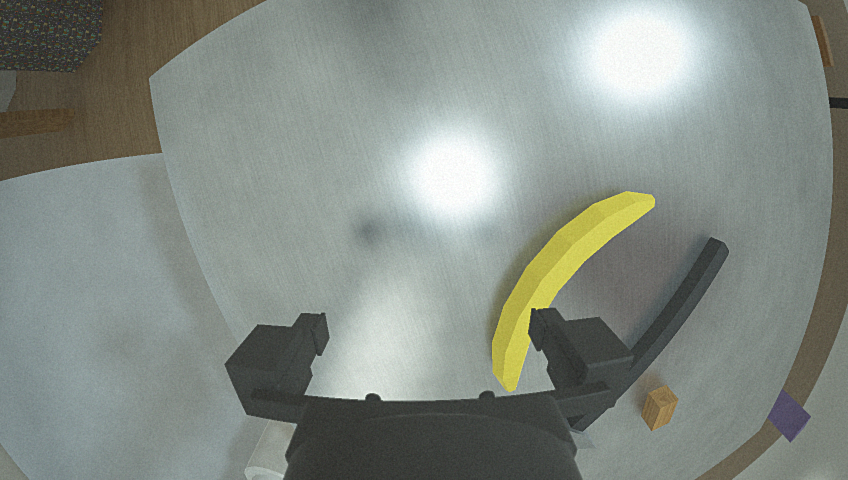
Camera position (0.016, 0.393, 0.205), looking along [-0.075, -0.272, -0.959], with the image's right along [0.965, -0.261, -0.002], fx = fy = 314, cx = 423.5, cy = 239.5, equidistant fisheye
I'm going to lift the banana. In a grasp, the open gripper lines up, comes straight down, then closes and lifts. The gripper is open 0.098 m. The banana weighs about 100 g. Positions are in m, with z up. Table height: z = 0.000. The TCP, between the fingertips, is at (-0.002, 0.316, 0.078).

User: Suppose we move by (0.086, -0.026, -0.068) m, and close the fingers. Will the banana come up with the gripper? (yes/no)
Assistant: yes
